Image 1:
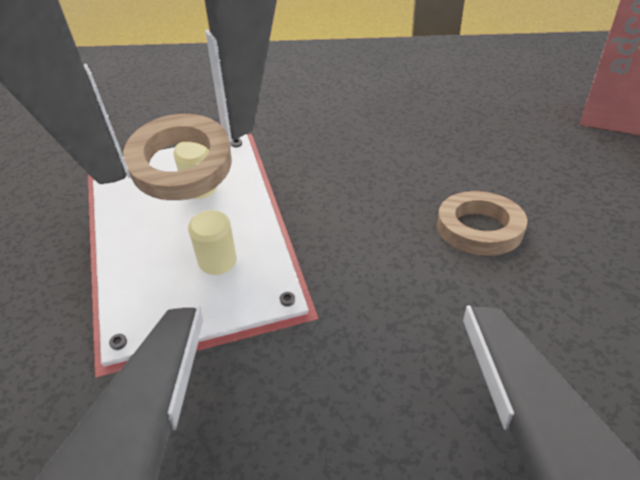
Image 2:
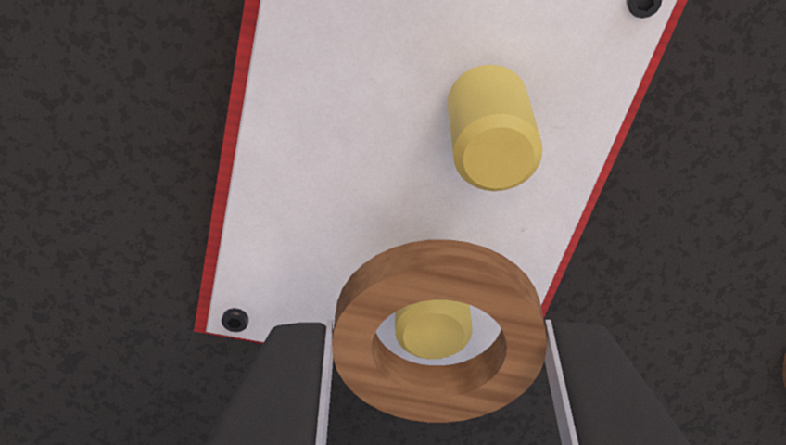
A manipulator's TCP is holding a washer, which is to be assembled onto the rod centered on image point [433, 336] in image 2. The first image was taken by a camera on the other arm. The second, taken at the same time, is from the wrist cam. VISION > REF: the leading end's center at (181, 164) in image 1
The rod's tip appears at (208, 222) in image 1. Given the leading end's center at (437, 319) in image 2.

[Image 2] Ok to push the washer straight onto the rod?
No. Shift the washer 15.3 mm away from the viewer. Then guide it straight on.
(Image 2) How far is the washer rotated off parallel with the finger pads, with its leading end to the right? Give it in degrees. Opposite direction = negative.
1
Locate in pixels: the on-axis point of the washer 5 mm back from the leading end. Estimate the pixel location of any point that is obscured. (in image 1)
(178, 152)
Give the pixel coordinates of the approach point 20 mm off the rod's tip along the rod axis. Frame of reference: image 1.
(197, 176)
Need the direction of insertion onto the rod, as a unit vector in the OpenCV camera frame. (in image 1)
[0.00, 0.62, 0.78]
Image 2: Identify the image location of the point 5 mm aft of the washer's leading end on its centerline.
(438, 342)
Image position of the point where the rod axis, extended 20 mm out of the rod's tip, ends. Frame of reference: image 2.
(438, 421)
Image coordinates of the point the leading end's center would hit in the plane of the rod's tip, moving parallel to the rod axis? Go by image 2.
(434, 268)
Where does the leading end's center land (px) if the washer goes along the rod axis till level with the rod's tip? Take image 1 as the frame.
(189, 193)
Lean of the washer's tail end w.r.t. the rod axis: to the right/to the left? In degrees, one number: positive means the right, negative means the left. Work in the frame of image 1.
-1
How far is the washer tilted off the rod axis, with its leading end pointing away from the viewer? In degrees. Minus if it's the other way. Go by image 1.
2
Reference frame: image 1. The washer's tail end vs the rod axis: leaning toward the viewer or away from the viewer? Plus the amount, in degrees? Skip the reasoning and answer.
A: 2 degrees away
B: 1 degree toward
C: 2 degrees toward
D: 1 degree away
C
